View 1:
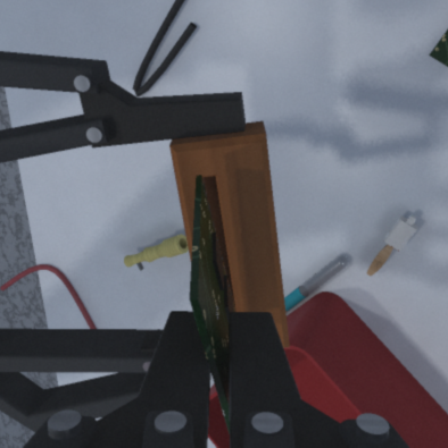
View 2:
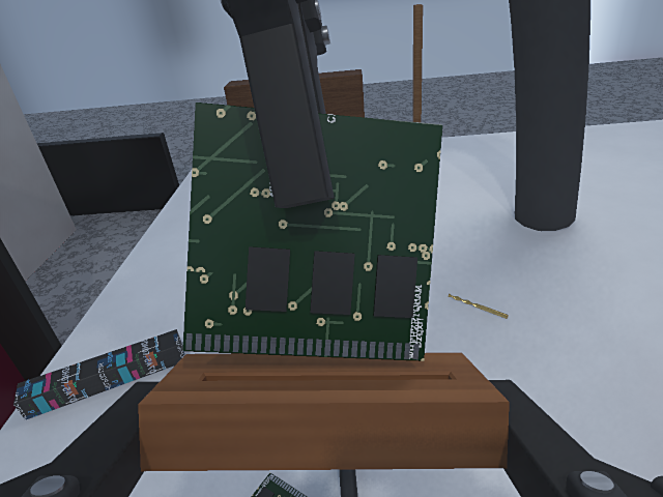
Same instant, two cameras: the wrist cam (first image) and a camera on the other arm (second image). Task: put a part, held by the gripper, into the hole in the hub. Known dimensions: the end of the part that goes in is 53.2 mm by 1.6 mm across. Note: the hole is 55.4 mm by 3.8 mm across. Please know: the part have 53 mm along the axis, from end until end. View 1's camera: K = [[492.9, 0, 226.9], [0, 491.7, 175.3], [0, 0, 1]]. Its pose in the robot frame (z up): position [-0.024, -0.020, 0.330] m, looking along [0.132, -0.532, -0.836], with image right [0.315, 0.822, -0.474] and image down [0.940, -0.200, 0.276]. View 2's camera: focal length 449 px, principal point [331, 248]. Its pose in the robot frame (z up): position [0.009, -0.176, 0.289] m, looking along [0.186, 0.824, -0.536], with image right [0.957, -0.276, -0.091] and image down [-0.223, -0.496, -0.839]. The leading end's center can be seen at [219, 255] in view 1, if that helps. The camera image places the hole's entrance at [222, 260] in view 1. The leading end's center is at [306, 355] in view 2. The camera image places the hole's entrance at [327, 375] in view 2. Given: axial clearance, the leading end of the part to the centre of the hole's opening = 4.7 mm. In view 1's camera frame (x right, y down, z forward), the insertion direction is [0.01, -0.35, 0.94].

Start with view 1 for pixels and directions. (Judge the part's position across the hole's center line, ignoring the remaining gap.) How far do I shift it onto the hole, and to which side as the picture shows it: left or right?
0.9 mm to the right
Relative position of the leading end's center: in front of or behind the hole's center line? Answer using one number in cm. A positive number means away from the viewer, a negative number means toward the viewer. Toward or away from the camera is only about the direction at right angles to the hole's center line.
-0.47
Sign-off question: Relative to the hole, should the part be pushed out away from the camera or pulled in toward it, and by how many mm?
Out away from the camera, 4.7 mm
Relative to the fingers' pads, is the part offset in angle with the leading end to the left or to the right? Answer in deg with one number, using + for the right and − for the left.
-2
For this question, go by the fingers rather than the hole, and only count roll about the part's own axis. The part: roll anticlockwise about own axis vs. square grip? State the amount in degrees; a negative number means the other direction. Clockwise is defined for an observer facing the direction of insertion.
+13
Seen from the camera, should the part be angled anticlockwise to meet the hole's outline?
No
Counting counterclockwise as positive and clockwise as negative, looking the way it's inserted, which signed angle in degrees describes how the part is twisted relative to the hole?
4°
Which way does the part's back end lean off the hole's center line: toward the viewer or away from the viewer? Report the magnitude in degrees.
4° away
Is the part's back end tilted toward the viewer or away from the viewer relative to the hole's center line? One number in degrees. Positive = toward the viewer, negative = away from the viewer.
-4
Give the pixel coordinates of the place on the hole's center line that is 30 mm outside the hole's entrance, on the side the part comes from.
[220, 322]
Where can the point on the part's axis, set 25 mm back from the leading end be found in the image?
[221, 311]
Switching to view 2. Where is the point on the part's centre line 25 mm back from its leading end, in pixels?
[313, 243]
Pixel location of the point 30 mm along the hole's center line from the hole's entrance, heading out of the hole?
[327, 242]
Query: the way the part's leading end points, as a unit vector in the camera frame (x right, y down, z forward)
[-0.07, 1.00, 0.05]
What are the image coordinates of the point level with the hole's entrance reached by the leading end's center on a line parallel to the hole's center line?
[306, 376]
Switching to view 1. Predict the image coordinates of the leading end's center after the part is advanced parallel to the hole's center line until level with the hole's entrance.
[219, 247]
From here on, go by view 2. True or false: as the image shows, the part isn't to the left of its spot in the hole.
False
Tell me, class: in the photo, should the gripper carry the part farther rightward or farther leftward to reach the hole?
It should carry it farther rightward.
